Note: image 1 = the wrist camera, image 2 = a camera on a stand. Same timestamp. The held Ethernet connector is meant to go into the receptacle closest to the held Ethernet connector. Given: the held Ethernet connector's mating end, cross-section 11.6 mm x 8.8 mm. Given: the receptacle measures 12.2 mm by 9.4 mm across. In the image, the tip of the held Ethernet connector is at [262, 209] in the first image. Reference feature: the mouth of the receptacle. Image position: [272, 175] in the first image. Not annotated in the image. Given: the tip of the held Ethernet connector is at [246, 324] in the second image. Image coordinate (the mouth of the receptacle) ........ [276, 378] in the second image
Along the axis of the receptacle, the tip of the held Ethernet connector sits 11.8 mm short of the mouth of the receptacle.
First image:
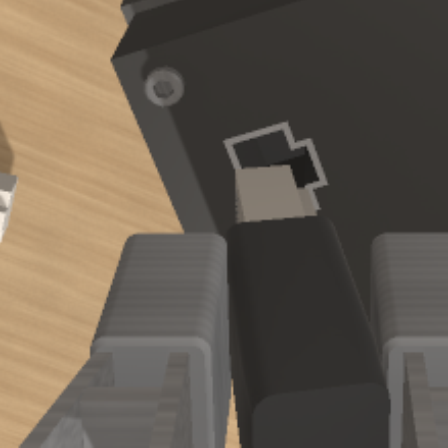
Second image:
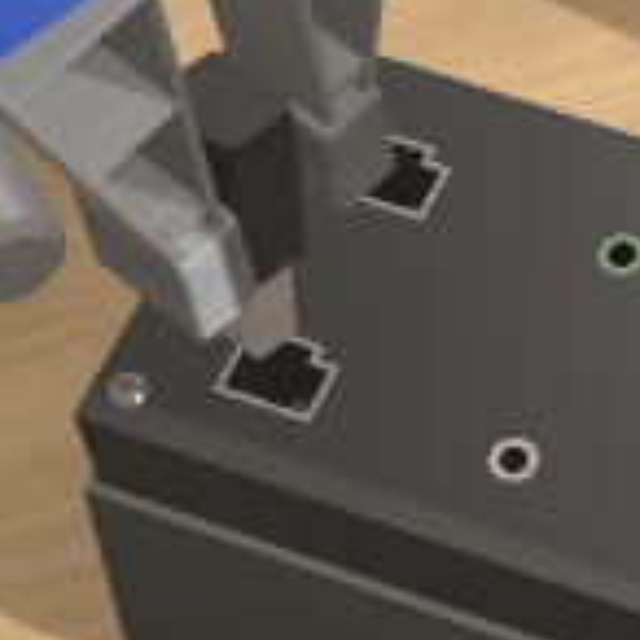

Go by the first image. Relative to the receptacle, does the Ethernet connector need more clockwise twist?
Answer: No.

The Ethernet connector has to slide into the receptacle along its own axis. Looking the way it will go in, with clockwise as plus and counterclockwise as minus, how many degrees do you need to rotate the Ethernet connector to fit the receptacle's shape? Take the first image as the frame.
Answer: -18°

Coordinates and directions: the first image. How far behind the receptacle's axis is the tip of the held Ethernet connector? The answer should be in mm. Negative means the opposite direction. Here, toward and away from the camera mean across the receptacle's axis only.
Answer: -2

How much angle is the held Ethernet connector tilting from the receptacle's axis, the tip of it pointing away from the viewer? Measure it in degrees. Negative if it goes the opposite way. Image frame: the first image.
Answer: 3

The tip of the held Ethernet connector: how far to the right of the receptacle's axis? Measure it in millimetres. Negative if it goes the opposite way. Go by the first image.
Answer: -1

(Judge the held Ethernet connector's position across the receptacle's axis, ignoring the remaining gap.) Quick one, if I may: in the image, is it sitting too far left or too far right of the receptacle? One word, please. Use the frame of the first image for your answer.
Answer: left

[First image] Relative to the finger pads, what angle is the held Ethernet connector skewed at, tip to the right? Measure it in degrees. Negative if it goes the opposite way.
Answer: -10

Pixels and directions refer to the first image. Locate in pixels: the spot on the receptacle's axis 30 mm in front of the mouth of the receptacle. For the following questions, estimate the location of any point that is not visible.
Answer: [260, 321]

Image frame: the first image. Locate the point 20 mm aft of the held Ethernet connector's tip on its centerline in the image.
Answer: [285, 308]

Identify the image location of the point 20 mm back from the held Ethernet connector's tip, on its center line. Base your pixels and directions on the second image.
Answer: [235, 217]

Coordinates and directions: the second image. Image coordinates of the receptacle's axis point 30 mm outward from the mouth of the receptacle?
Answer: [236, 249]

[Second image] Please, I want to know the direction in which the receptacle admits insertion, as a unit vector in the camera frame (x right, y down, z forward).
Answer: [0.08, 0.55, 0.83]

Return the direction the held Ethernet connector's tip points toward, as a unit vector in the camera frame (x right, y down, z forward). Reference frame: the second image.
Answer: [-0.01, 0.67, 0.75]

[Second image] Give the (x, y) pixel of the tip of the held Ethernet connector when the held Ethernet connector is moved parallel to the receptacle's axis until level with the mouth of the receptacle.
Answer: [261, 373]

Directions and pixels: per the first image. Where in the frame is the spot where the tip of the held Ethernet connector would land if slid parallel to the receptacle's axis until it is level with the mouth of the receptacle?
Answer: [267, 161]

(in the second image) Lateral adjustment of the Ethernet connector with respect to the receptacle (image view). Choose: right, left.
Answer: Right

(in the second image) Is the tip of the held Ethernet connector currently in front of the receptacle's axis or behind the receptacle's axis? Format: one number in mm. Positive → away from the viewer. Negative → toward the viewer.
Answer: 1

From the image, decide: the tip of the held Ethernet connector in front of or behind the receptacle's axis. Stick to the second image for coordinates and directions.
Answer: Behind
